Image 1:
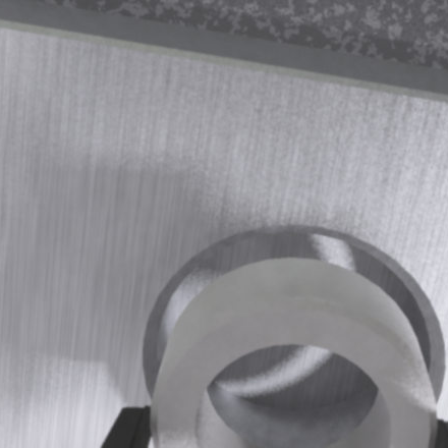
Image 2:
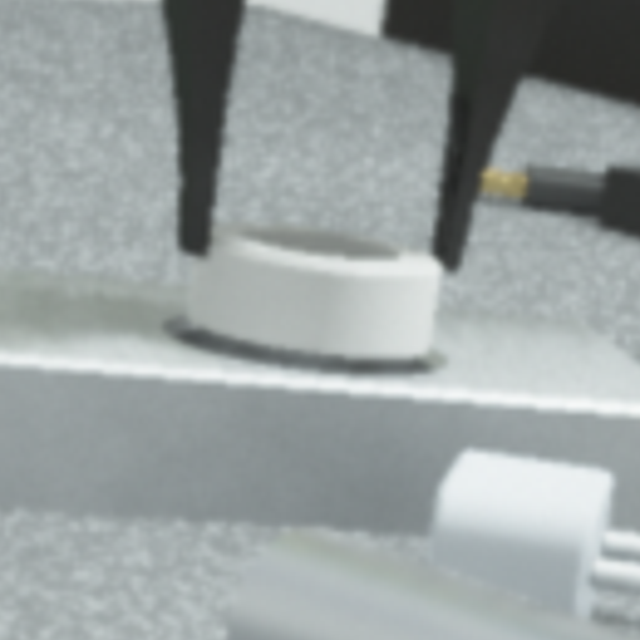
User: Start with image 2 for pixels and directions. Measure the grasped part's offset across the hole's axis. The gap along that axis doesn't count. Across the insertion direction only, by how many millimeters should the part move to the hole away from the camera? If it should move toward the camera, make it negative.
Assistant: +0.6 mm
